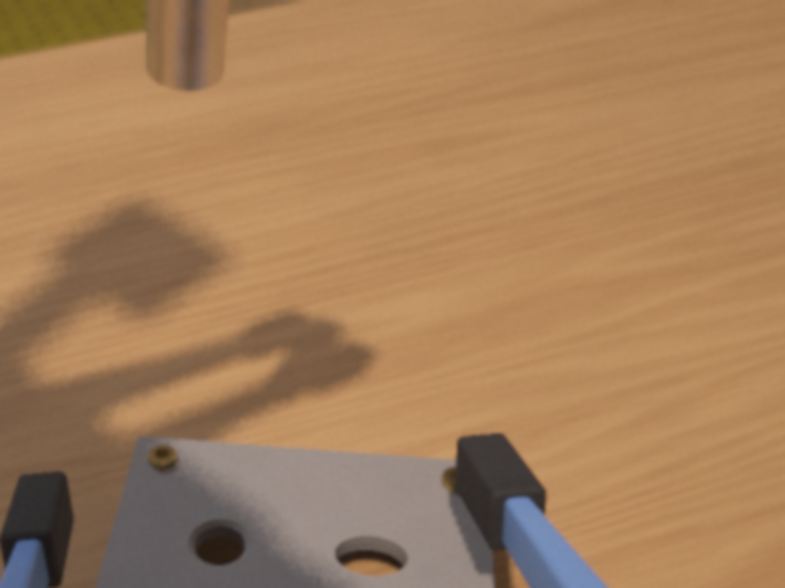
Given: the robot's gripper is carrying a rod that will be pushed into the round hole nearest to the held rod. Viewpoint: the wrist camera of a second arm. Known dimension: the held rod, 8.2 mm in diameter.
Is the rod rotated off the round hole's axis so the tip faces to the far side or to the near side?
Far side
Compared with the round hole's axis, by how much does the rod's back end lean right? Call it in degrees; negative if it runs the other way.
5
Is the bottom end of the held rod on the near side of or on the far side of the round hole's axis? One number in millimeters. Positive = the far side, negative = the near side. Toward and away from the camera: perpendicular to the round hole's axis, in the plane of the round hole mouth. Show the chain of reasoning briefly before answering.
Tip at (185, 69), round hole at (219, 542)
Gap along the axis ≈ 76.0 mm
Pushed straight in, it lands at (212, 538)
Its miss has a component of 4.5 px to the far side
Scale that way ≈ 4.6 px/mm
Offset = 4.5 / 4.6 = 1.0 mm
Answer: 1.0
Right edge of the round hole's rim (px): (245, 540)
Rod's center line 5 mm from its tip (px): (187, 21)
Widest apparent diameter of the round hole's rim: 52 px
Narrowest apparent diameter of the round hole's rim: 40 px
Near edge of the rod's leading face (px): (185, 91)
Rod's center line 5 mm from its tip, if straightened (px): (182, 18)
